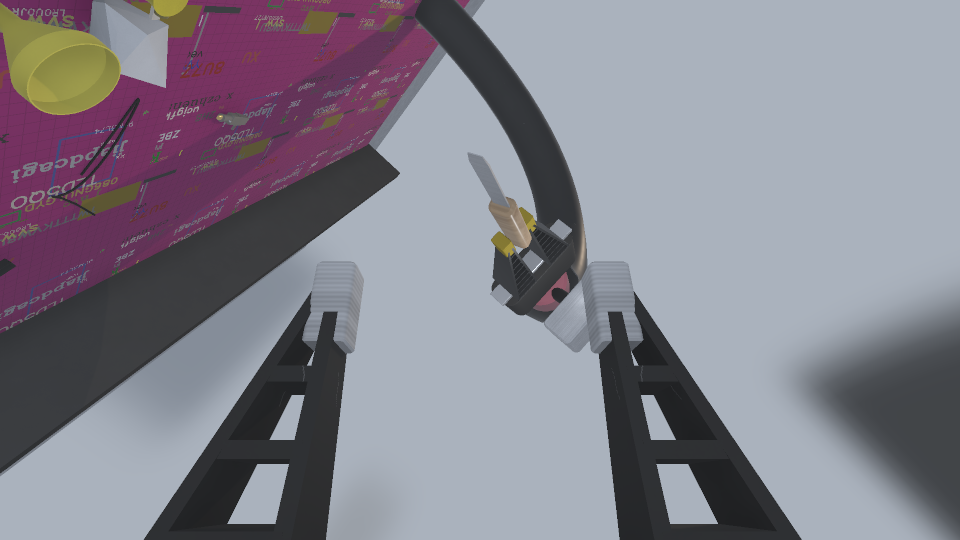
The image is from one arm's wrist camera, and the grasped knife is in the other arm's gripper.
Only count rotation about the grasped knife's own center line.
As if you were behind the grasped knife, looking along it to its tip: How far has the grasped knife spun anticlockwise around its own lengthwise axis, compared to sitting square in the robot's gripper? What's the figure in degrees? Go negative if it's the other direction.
-20

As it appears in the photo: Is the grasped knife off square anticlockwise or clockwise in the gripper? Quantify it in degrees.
20° anticlockwise

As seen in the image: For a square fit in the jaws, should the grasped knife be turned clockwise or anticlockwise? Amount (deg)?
20° clockwise
